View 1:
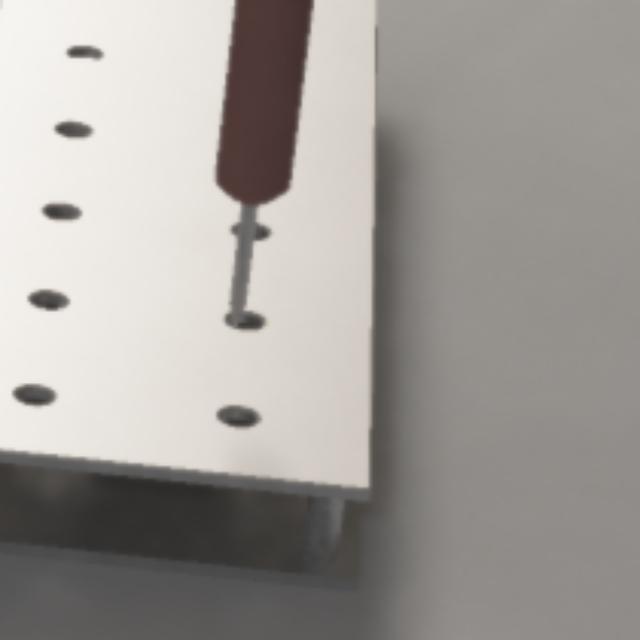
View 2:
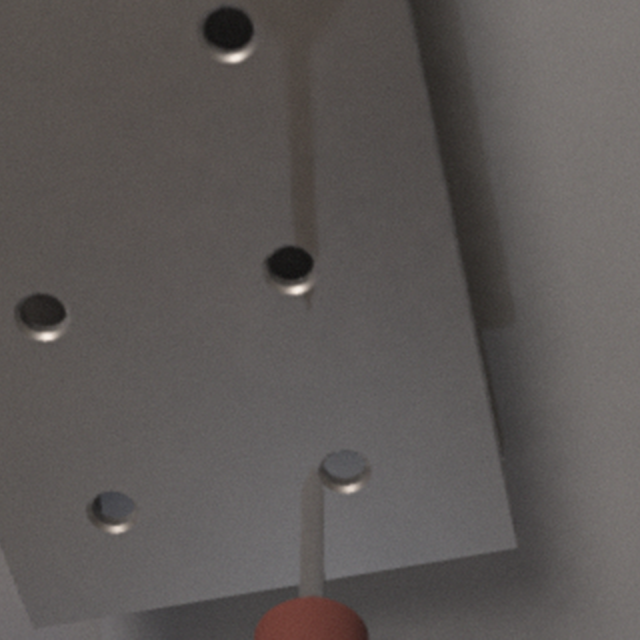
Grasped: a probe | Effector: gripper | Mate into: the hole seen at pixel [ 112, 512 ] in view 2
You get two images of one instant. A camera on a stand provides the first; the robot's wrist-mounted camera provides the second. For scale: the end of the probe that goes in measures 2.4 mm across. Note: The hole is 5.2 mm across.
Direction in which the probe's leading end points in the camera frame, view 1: [-0.05, 0.86, 0.51]
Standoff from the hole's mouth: 9.1 mm
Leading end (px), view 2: (312, 467)
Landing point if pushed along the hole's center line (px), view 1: (228, 383)
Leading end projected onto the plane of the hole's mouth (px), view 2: (313, 412)
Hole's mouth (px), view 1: (34, 395)
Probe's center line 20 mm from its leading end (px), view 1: (250, 198)
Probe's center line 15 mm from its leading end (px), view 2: (312, 575)
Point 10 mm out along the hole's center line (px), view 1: (40, 331)
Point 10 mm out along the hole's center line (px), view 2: (98, 577)
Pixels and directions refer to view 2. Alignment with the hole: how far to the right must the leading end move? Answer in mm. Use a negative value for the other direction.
-21.9
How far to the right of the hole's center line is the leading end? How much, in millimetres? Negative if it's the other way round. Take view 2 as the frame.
21.9
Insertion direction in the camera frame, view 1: [-0.05, 0.86, 0.51]
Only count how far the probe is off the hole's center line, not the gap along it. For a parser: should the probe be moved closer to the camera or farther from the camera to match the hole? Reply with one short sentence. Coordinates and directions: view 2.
It should be moved farther from the camera.
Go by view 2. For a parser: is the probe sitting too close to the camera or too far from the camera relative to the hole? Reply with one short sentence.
It is too close to the camera.
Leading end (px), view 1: (235, 326)
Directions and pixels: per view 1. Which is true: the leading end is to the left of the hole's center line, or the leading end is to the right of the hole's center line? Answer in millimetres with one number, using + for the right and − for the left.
26.5
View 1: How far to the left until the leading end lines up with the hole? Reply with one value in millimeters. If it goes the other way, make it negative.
26.5
